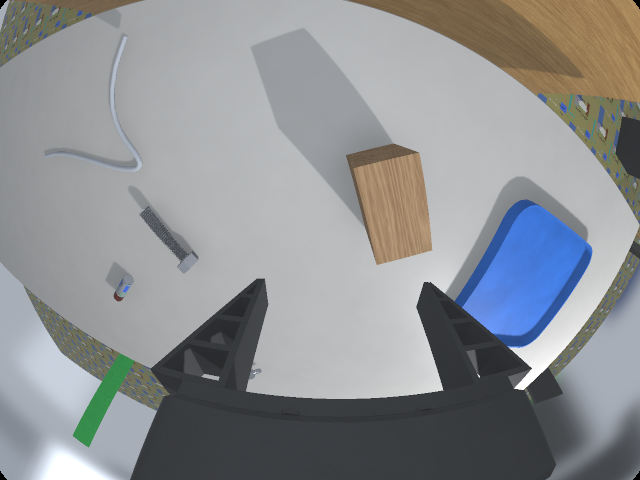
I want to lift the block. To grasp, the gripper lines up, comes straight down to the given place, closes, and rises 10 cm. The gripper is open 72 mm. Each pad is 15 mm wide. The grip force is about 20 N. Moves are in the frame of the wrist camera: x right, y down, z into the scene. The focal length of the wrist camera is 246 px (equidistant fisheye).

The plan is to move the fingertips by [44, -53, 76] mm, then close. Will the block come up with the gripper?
Yes.

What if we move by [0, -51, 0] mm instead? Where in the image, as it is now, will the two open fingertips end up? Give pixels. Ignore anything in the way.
[266, 180] and [420, 187]
